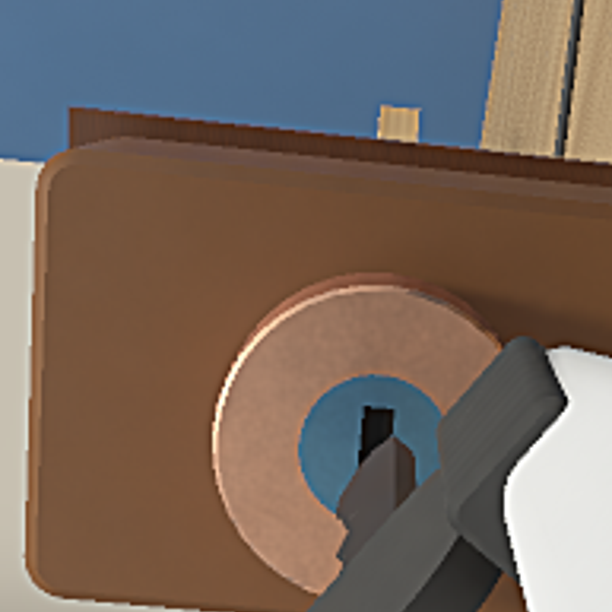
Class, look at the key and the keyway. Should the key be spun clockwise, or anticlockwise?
anticlockwise
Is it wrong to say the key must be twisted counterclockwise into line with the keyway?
No
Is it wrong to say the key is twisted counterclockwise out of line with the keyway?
Yes
